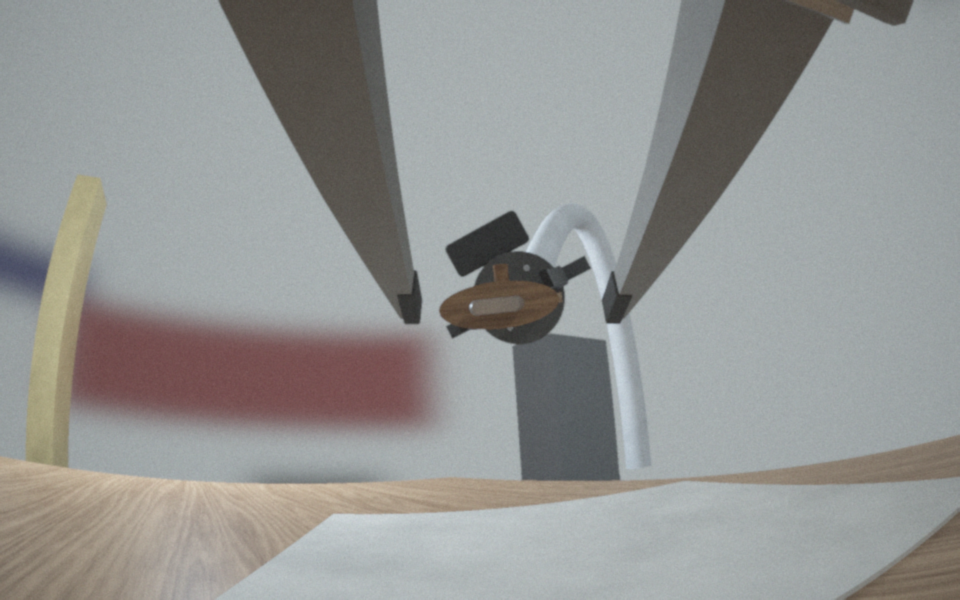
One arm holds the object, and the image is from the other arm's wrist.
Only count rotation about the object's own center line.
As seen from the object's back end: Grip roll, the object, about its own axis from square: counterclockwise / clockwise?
counterclockwise
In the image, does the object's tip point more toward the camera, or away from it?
toward
